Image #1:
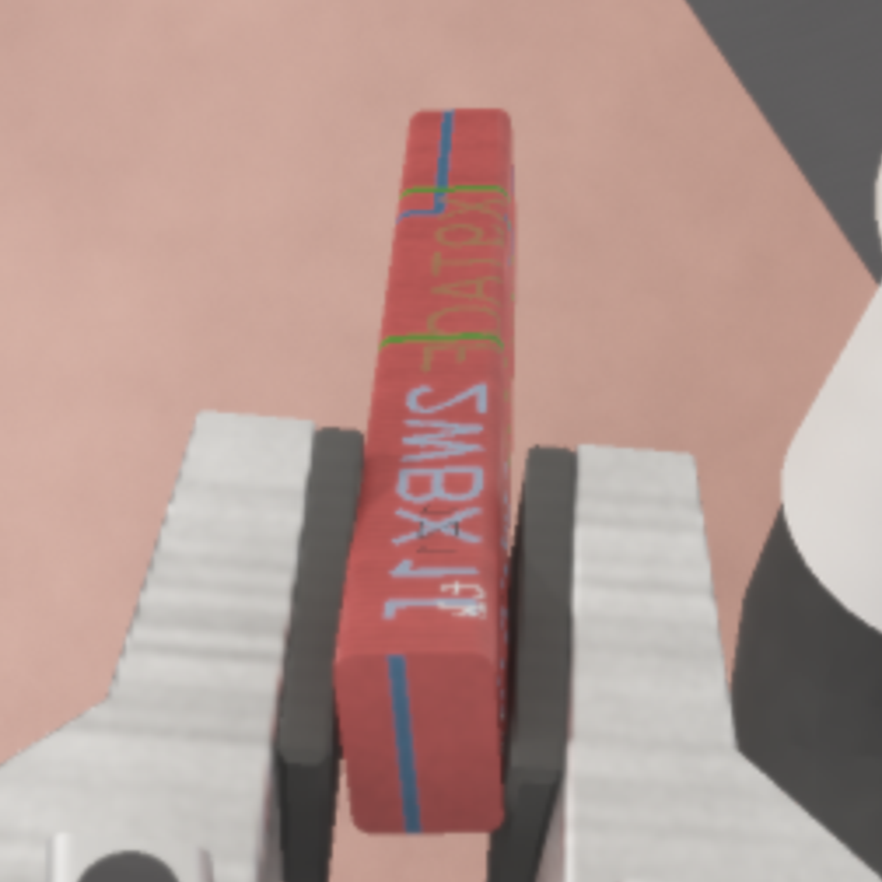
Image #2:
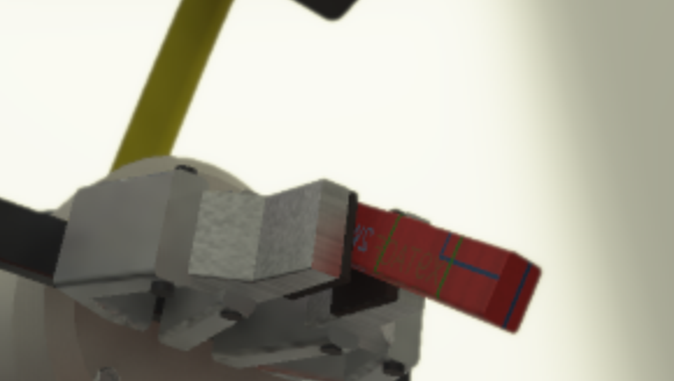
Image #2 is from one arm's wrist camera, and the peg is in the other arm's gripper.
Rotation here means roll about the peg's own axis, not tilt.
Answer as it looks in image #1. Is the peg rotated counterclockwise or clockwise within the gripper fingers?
Counterclockwise

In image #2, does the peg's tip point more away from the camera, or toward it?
Toward

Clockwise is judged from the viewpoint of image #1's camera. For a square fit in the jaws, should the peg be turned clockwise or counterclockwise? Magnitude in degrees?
Clockwise, 8.1°

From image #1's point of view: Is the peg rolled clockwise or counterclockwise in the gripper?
Counterclockwise
